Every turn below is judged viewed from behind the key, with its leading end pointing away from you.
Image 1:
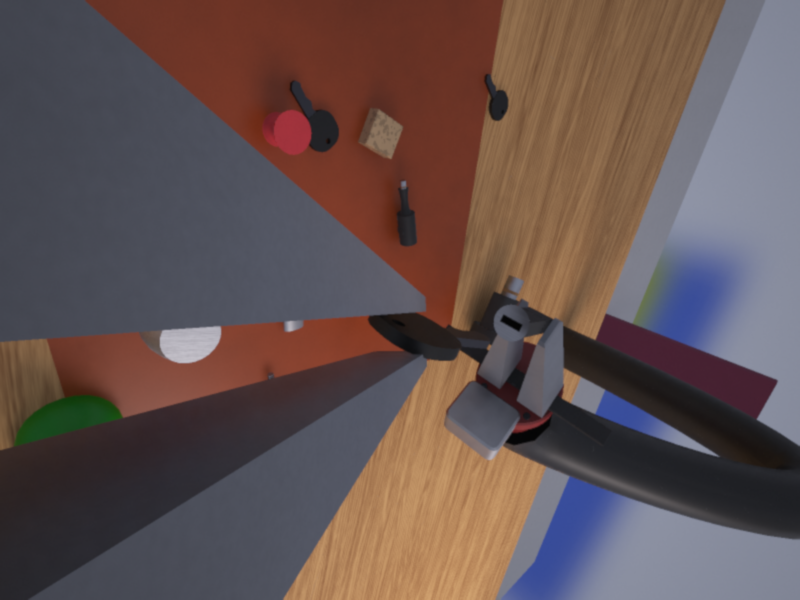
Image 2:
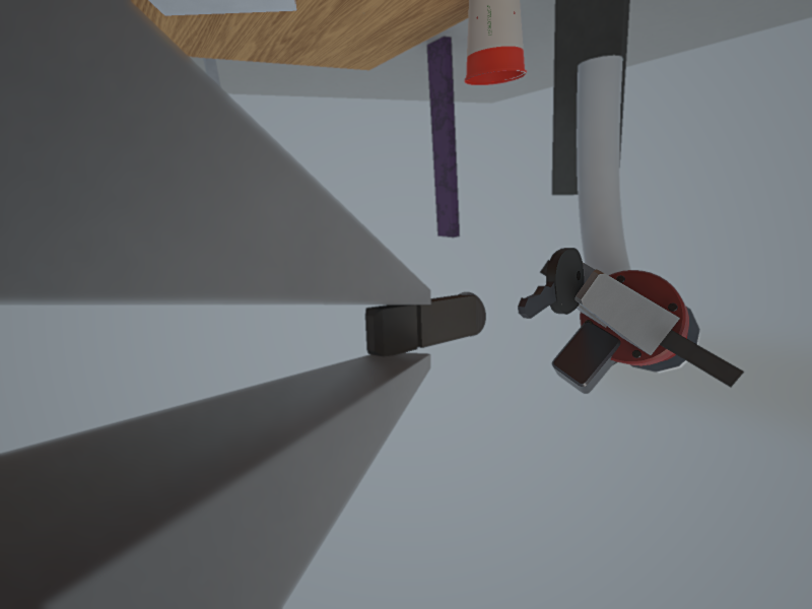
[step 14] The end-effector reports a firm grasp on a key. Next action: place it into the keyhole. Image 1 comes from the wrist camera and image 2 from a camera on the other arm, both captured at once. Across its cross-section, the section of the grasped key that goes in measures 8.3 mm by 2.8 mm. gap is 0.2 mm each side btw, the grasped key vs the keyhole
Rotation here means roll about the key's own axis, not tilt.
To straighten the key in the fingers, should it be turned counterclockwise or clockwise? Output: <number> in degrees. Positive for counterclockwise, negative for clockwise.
27
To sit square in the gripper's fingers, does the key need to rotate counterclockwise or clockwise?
counterclockwise
